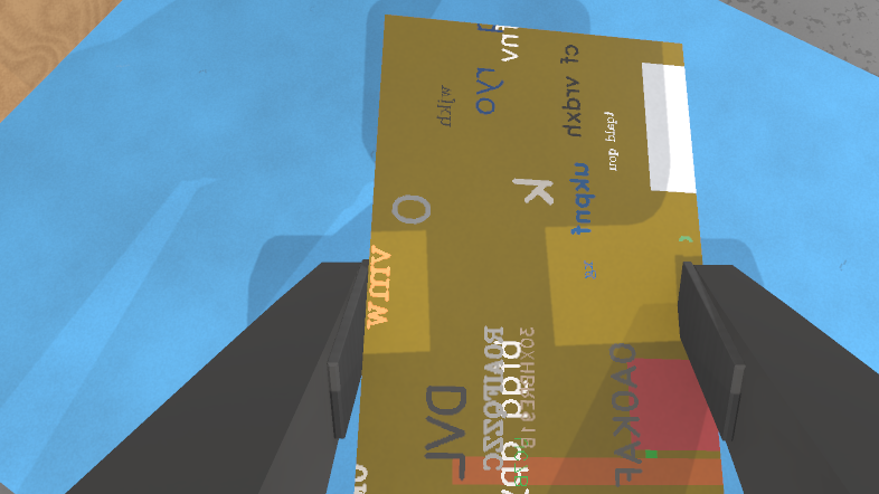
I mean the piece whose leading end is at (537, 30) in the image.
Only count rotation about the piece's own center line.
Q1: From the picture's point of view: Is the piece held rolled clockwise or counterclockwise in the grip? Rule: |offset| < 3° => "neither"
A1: Clockwise
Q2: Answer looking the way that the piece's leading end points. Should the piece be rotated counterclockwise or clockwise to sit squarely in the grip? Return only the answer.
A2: Counterclockwise
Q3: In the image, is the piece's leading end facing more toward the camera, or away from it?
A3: Away
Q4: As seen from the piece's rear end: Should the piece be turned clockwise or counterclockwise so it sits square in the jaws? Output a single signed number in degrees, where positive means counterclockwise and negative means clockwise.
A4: 9.0
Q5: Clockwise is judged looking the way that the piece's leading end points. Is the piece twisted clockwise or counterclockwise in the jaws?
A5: Clockwise
